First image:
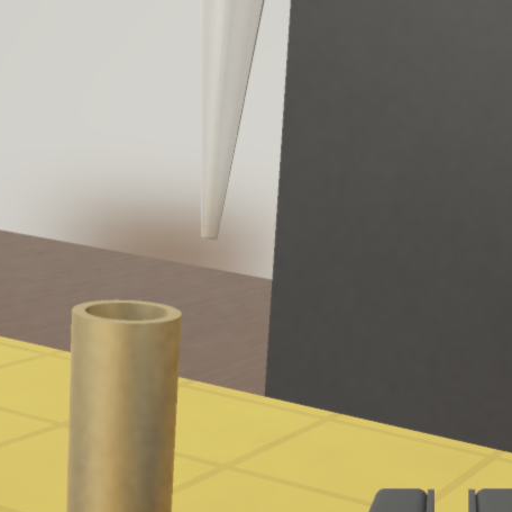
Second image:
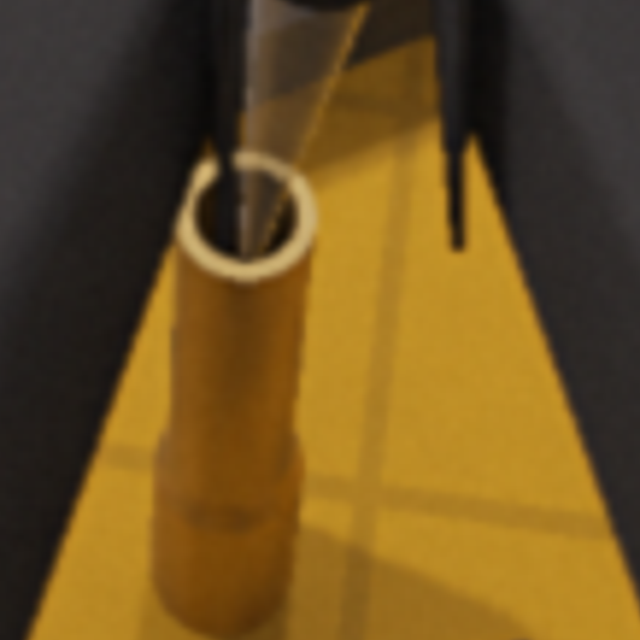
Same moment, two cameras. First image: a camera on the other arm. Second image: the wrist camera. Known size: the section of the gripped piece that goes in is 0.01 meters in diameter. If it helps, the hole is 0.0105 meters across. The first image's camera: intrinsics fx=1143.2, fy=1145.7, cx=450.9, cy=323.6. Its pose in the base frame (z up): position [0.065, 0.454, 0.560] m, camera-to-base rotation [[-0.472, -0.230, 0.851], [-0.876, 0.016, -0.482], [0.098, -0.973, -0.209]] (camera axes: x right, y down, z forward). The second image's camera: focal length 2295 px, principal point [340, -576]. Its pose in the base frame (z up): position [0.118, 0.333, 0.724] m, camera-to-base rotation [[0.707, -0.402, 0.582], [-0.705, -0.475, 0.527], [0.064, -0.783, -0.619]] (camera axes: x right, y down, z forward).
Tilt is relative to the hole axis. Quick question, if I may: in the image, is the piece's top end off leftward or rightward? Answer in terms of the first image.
It is off 3° rightward.

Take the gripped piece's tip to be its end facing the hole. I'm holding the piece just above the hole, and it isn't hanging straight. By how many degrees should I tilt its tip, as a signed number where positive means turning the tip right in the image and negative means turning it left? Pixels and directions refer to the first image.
3°

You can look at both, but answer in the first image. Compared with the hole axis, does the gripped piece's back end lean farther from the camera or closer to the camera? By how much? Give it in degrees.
Farther, 4°

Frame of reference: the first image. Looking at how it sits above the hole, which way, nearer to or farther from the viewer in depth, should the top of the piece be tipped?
Toward the viewer

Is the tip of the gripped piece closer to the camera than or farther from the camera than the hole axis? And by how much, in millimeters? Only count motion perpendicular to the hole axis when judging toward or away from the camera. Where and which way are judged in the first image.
Closer, 5 mm
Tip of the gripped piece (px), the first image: [209, 238]
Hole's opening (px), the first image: [127, 311]
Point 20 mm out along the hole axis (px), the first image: [133, 154]
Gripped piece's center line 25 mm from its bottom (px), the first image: [229, 33]
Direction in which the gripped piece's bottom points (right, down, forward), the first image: [-0.13, 0.98, 0.13]
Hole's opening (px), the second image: [246, 214]
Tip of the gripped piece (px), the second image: [250, 252]
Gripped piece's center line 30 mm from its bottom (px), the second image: [296, 50]
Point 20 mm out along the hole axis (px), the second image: [254, 88]
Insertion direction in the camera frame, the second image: [-0.06, 0.78, 0.62]
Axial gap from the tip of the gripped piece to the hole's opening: 11 mm
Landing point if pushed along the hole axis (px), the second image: [246, 318]
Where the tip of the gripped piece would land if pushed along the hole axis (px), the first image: [204, 323]

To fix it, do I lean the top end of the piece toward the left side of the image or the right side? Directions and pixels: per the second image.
Left side
